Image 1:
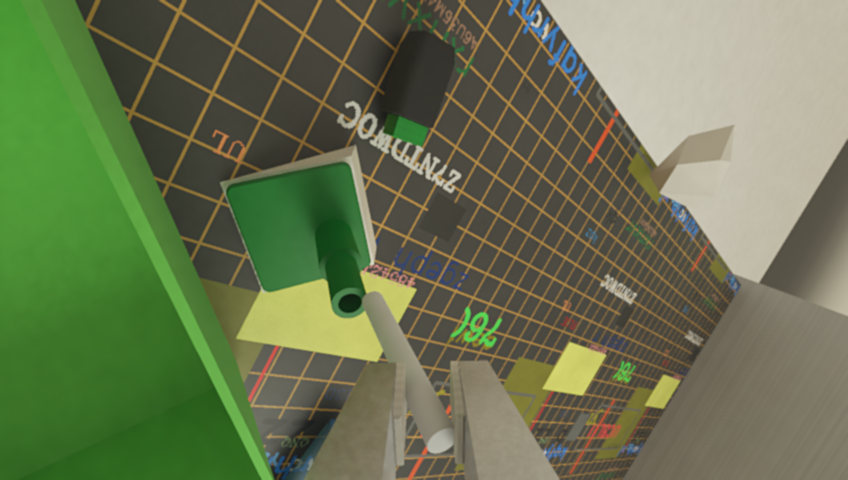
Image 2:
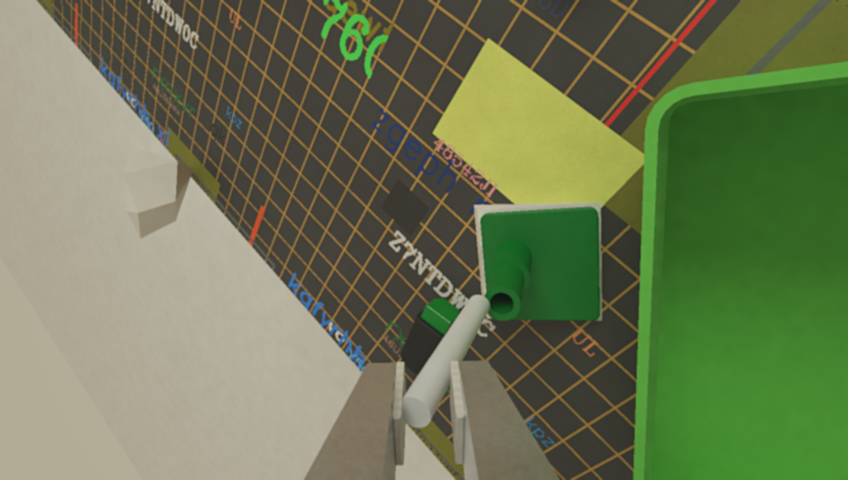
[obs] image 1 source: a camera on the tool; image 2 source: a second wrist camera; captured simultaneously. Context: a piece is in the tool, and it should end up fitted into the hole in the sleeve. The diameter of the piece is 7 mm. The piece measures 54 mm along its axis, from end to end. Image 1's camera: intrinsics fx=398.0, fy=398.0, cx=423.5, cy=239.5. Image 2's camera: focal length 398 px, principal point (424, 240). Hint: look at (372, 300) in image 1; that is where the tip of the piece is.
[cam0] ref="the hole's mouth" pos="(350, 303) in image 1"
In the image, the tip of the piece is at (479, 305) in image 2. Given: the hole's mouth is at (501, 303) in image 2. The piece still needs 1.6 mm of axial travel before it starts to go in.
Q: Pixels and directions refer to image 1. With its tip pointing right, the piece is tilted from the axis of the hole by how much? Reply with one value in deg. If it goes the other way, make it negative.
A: -5
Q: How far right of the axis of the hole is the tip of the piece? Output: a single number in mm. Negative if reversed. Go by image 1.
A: 7.1
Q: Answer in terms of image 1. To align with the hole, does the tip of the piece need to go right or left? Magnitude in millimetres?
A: 7.1 mm left
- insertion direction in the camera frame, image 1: [-0.30, -0.44, 0.85]
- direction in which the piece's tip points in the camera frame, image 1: [-0.38, -0.42, 0.83]
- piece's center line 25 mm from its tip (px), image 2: (456, 342)
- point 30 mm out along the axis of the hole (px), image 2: (489, 352)
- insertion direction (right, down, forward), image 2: [0.28, -0.26, 0.92]
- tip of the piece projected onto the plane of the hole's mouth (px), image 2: (479, 303)
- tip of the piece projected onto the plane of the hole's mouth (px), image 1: (371, 297)
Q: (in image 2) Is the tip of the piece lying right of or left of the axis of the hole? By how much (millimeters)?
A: 6.7 mm left
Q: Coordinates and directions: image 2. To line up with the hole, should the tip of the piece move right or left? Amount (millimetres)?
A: 6.7 mm right
